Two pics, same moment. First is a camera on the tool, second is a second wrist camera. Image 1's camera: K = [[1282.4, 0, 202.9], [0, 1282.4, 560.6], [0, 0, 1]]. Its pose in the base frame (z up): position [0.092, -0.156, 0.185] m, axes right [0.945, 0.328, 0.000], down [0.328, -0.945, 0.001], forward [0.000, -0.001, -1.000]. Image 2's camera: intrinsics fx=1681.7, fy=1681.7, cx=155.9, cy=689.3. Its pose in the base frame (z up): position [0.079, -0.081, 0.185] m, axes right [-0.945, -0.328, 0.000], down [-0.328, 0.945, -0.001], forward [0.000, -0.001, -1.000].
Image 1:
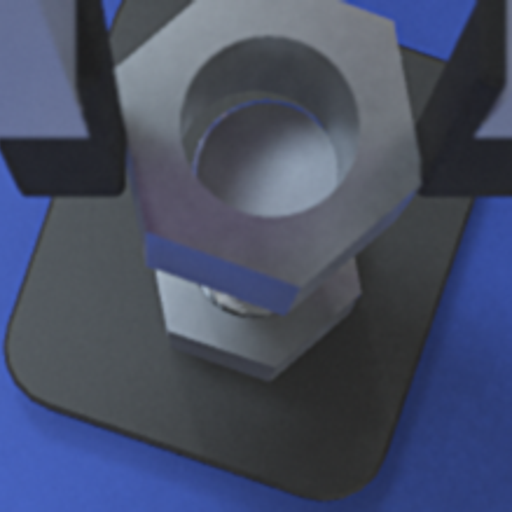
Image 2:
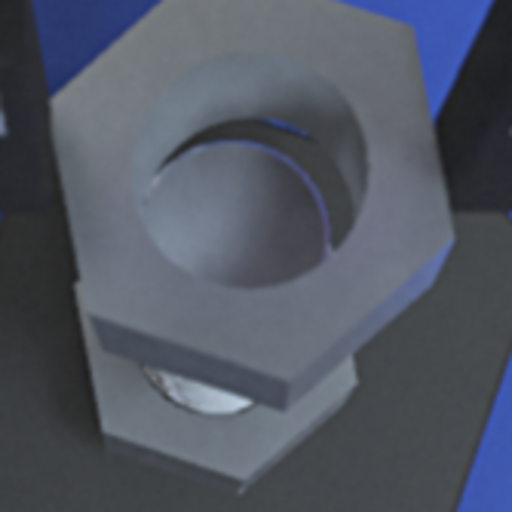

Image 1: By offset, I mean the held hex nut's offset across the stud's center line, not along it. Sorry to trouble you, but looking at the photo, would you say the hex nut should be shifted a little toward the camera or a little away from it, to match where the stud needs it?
away

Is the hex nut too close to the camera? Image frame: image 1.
Yes.

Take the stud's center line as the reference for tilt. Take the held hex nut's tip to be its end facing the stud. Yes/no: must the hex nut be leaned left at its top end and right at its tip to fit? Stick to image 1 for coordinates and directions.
yes

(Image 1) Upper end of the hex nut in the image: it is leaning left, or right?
right

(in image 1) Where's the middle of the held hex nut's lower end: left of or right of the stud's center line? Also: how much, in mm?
1 mm left

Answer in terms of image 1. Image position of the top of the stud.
(267, 173)

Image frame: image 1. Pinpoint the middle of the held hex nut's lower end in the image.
(256, 172)

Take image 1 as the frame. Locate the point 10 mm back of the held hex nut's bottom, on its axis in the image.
(266, 139)

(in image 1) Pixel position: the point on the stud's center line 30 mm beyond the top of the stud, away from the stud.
(286, 58)

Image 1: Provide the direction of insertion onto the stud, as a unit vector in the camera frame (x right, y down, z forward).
[0.00, 0.00, 1.00]

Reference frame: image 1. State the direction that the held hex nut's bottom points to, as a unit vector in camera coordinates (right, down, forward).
[-0.05, 0.00, 1.00]

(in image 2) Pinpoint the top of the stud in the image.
(232, 237)

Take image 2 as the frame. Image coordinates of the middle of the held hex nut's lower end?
(248, 224)

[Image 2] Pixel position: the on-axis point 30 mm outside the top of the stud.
(254, 102)

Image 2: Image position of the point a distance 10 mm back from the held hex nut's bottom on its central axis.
(249, 185)

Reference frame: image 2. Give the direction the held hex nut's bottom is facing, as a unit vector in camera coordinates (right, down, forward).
[0.05, 0.00, 1.00]

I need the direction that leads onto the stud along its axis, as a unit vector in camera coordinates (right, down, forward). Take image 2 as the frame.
[0.00, 0.00, 1.00]

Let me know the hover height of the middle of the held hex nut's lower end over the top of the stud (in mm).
2

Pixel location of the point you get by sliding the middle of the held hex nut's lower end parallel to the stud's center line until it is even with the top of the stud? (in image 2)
(246, 231)

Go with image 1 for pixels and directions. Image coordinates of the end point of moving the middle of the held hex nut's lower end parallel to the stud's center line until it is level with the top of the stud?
(256, 177)
